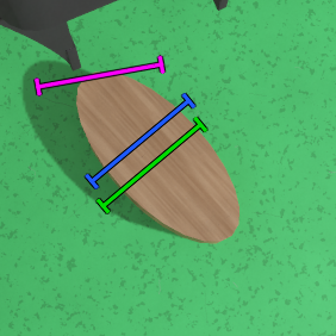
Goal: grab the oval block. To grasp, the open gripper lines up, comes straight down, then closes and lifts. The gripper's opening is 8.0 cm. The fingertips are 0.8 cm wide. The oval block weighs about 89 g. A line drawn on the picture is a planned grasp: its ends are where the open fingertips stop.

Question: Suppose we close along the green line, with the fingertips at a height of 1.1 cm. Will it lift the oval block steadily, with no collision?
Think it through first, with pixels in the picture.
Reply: Open fingertips: (103, 206) and (200, 124)
Way in: clear.
The fingers overlap it by 1.4 cm from their tips.
Width at the pads: 5.8 cm
Once gripped, the pads press on it head-on.
Weight: about 89 g
Center of mass: (157, 158), 0.1 cm horizontally from the middle of where it's gripped
The pads can hold that.
Answer: Yes
